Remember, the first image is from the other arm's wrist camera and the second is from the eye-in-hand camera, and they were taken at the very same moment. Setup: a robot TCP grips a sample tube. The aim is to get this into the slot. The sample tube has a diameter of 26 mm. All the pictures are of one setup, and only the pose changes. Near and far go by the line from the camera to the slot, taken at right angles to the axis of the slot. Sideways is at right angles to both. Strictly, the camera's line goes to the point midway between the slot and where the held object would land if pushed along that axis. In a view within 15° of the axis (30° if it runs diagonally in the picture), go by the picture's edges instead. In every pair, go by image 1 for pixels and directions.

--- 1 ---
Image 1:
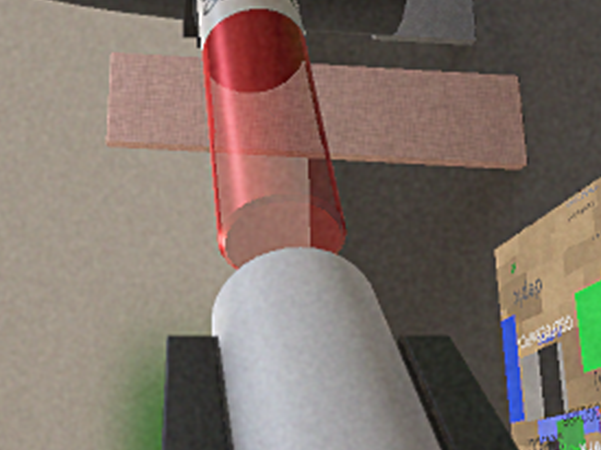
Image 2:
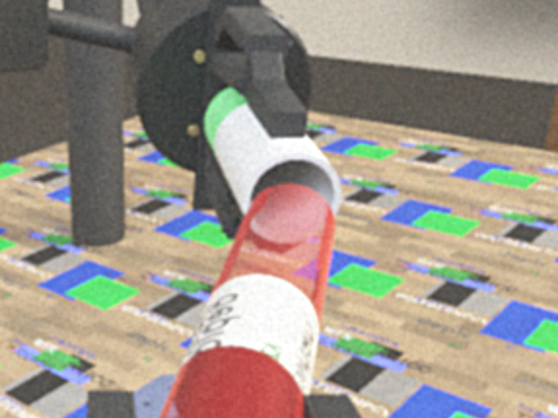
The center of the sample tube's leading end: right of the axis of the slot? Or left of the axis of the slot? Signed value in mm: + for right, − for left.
+1.8
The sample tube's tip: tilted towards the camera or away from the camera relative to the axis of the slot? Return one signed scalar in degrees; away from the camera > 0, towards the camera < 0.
+18
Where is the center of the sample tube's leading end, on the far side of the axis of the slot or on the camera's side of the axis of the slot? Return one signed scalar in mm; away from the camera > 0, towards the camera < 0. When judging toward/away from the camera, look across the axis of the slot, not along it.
-5.1
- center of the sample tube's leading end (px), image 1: [282, 241]
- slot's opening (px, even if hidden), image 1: [294, 319]
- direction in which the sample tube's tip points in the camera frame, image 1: [0.00, 0.70, -0.71]

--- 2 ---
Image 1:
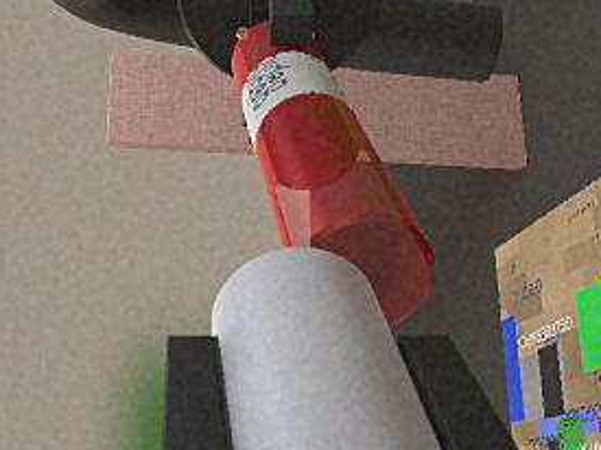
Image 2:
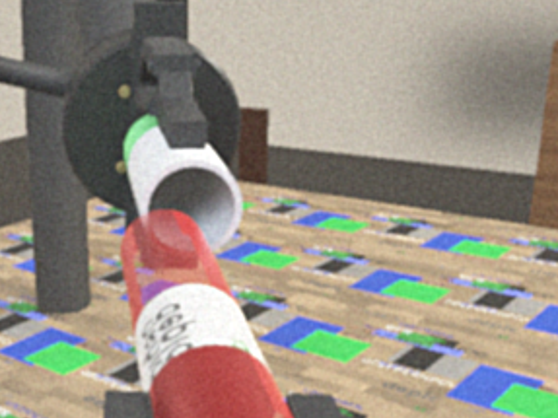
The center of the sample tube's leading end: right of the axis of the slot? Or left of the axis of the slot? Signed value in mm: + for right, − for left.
+14.7
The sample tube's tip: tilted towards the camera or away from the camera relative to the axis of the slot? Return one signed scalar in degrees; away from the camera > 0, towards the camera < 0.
0
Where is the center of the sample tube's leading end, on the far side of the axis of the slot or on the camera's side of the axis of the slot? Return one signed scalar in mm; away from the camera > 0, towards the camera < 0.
-3.3
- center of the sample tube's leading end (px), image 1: [365, 277]
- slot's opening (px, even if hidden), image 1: [294, 319]
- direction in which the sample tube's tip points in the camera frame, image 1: [0.00, 0.43, -0.90]

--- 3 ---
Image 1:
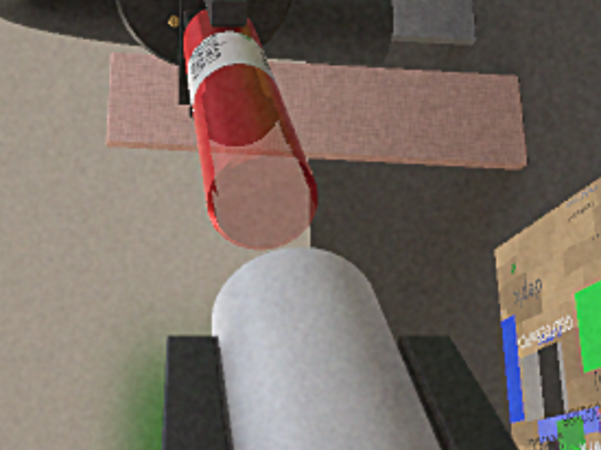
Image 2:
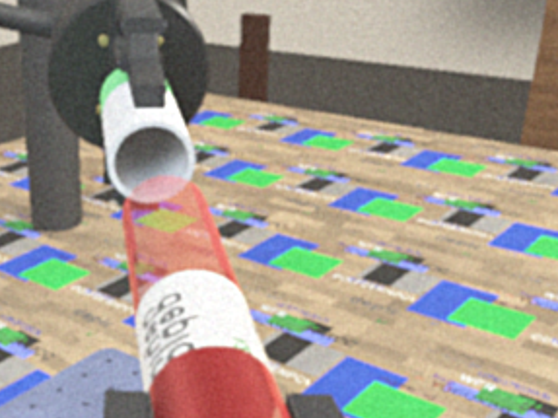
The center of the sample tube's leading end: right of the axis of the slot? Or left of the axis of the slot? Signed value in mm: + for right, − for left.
0.0
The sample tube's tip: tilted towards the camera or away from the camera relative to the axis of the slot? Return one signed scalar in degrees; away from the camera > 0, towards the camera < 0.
0
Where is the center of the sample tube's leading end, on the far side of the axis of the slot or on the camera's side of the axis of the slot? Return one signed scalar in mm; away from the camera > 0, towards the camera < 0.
0.0
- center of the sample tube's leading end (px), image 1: [263, 203]
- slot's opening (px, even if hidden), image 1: [294, 319]
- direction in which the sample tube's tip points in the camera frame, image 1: [0.00, 0.43, -0.90]

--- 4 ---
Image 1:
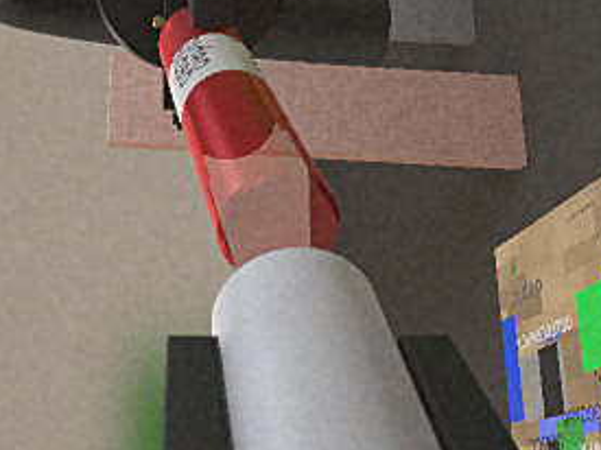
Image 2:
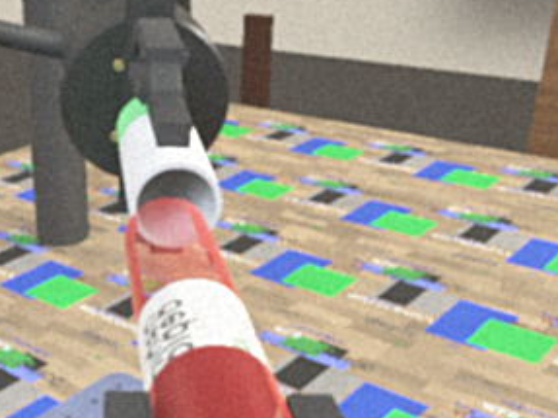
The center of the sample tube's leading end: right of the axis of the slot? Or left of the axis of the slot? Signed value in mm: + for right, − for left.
+1.9
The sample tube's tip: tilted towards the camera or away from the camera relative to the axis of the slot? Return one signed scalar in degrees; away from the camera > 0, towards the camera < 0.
+2
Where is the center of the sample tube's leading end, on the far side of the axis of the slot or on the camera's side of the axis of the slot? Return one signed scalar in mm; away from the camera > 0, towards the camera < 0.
-5.2
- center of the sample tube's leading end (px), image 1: [279, 229]
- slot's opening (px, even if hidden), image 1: [294, 319]
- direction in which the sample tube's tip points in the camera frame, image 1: [0.07, 0.44, -0.89]
